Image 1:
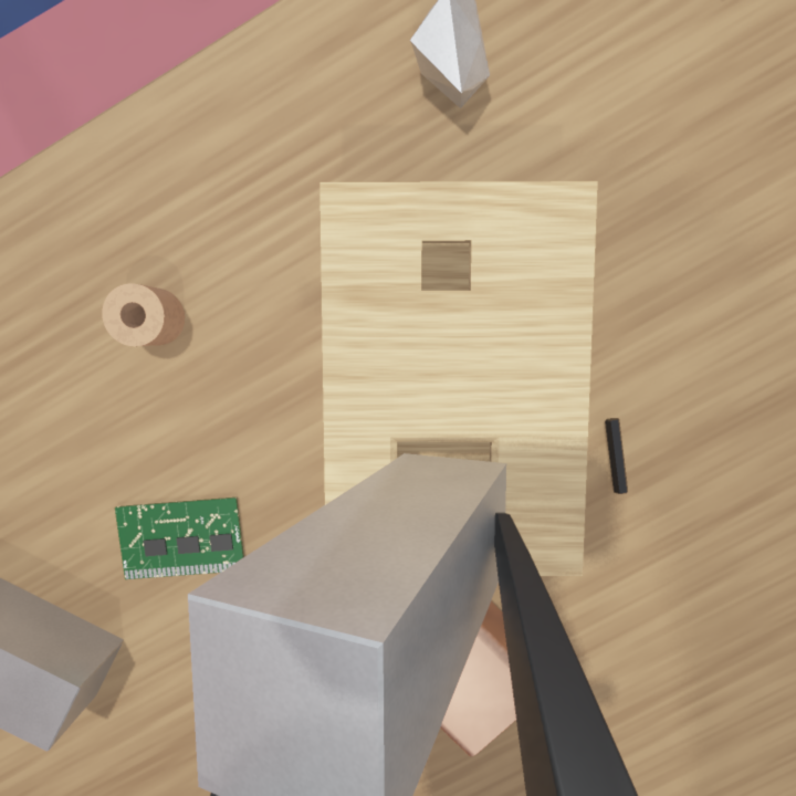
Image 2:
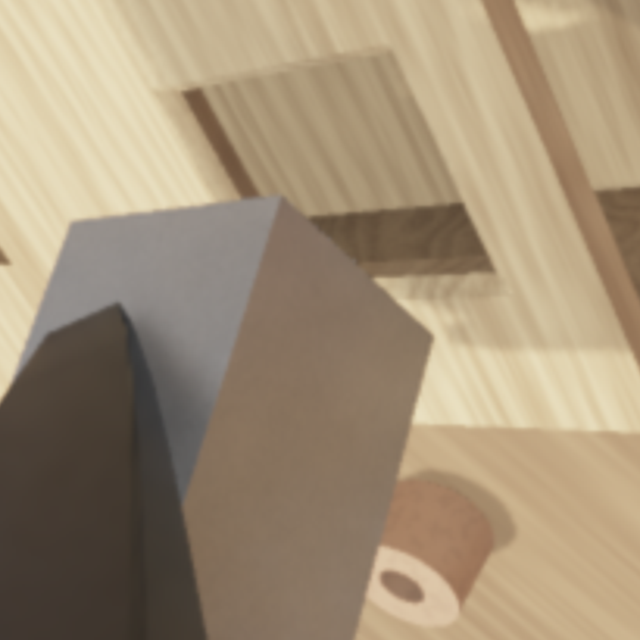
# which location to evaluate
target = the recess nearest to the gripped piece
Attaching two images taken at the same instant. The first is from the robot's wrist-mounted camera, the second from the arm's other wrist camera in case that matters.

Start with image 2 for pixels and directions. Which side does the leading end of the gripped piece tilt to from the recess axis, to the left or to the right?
left
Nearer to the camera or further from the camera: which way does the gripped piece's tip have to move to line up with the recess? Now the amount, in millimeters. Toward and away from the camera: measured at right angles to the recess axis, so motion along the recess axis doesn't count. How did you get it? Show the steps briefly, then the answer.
Image 2: leading end at (251, 274), recess at (326, 189)
Image 1: leading end at (453, 508), recess at (444, 490)
Let g be the gap along the axis, d the offset away from image 2's camera, and s the offset to the right in image 2
s ≈ -1.1 mm
In image 2 it looks 12.2 mm out along the axis: 0.75 g + 0.66 d = 12.2
In image 1 it looks 5.6 mm out along the axis: 0.31 g - 0.87 d + 0.38 s = 5.6
Solving: g = 17.0 mm, d = -0.9 mm
Answer: further, 0.9 mm
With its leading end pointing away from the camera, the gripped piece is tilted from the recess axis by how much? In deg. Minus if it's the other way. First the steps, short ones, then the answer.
If it were straight, the gripped piece would be seen about 53° from end-on
It's seen about 66° from end-on
Its rear end leans 66 - 53 = 13° further from the camera, so its leading end points nearer to the camera
Answer: -13
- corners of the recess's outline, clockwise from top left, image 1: (396, 443), (492, 443), (491, 536), (396, 535)
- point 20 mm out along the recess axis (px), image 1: (449, 512)
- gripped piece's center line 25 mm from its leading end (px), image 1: (425, 543)
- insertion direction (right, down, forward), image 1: [0.01, -0.10, 0.99]
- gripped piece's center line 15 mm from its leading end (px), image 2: (212, 396)
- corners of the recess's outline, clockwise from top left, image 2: (172, 100), (384, 61), (490, 283), (280, 292)
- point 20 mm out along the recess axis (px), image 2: (244, 301)
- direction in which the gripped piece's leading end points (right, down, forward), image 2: [0.32, -0.89, 0.33]
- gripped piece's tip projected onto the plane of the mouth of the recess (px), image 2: (321, 180)
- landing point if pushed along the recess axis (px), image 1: (448, 490)
